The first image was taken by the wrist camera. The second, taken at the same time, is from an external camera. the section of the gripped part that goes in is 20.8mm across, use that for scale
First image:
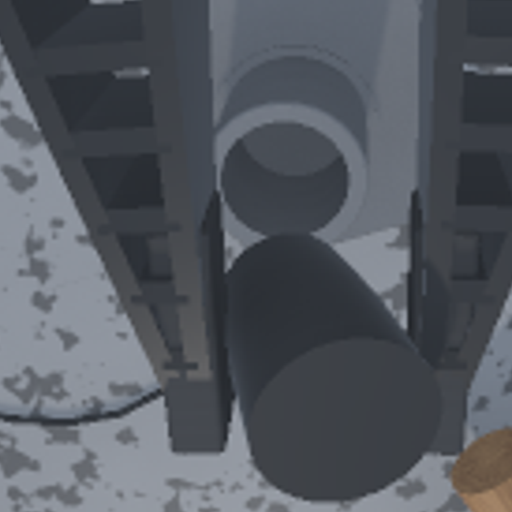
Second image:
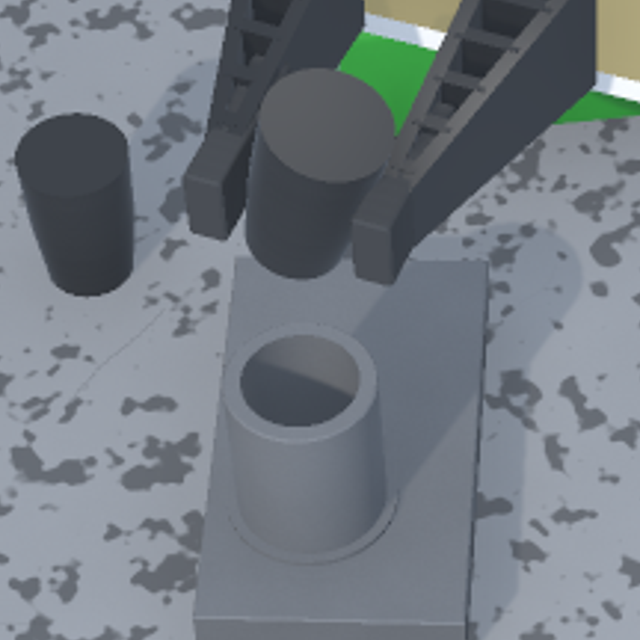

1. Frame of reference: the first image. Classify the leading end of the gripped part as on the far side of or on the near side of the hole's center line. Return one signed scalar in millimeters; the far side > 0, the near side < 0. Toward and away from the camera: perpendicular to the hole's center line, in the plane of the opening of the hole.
+0.5

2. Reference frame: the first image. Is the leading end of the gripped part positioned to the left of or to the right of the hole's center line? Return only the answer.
Right

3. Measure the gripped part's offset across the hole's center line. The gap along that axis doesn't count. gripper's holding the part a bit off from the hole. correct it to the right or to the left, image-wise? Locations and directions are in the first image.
to the left

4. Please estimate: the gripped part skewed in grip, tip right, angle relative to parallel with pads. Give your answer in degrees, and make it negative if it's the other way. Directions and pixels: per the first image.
-15
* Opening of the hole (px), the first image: [284, 181]
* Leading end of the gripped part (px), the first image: [285, 291]
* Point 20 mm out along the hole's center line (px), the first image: [276, 228]
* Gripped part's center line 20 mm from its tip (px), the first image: [322, 370]
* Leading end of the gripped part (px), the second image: [295, 236]
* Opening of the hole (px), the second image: [300, 380]
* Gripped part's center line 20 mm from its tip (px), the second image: [316, 166]
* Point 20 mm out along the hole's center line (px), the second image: [292, 305]
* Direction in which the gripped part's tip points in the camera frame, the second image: [-0.21, 0.44, 0.87]
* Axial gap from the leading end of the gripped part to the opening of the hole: 39.2 mm
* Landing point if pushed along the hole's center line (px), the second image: [310, 388]
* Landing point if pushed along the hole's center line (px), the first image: [299, 186]

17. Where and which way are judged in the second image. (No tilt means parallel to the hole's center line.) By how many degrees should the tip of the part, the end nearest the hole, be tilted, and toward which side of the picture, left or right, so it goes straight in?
13° to the right

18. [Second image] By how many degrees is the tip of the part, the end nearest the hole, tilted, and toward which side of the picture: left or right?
13° to the left
